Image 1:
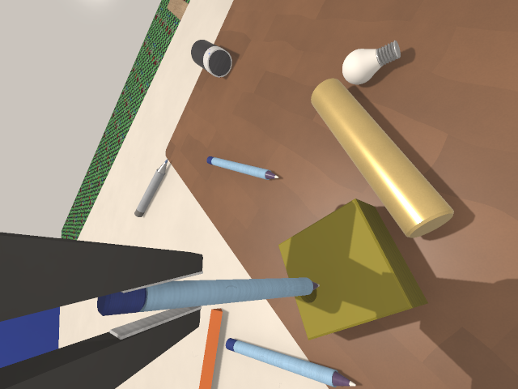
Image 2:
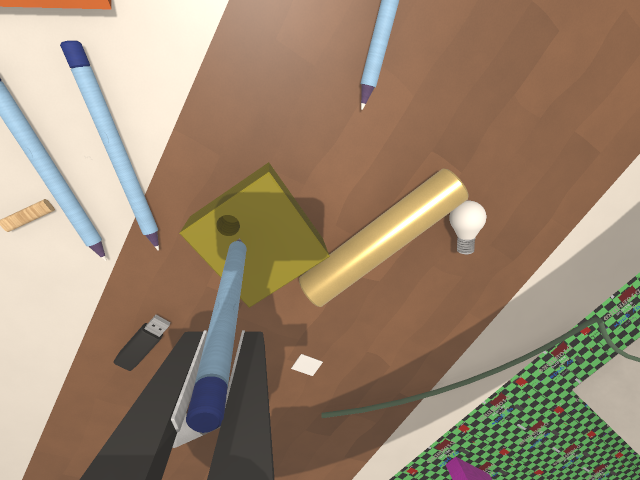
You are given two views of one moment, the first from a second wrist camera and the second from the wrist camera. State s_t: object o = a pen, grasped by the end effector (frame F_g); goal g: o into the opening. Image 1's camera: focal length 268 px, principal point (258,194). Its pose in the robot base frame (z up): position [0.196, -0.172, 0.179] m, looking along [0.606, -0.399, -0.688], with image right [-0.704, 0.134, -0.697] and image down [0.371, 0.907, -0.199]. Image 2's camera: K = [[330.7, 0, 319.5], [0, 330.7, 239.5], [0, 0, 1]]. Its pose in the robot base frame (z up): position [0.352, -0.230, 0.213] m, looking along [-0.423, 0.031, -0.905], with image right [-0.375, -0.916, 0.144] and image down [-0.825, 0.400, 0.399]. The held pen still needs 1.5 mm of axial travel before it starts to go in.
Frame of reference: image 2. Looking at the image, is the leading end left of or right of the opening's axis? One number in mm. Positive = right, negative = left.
8.0

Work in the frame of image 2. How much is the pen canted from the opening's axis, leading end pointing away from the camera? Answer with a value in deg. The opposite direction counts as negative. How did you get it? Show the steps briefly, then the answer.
Leading end at (239,239)
50 mm back along its center line: (231,283)
If it were straight, that would be at (231,283)
The difference has a component of 0.0 px toward the camera
At about 1.95 px/mm, that's 0.0 / 1.95 = 0.0 mm
Its rear end leans asin(0.0 / 50) = 0° that way
So: 0

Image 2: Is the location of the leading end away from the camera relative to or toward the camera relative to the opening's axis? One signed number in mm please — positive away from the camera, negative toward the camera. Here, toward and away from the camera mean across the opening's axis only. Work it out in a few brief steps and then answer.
Image 2: leading end at (239,239), opening at (228,225)
Image 1: leading end at (318,285), opening at (307,291)
Let g be the gap along the axis, d the offset away from image 2's camera, and s the offset to the right in image 2
s ≈ 8.0 mm
In image 2 it looks 5.7 mm out along the axis: 0.38 g + 0.93 d - 0.05 s = 5.7
In image 1 it looks -7.0 mm out along the axis: 0.57 g - 0.67 d - 0.48 s = -7.0
Solving: g = 1.5 mm, d = 6.0 mm
So: 6.0
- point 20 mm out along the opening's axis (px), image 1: (288,293)
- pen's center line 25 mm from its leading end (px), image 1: (293,287)
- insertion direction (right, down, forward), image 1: [0.70, 0.20, 0.69]
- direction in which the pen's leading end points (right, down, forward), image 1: [0.70, 0.20, 0.69]
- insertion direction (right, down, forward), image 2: [-0.14, -0.40, 0.91]
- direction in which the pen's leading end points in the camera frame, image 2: [-0.14, -0.40, 0.91]
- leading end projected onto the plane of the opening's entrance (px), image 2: (239,238)
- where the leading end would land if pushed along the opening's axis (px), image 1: (320,285)
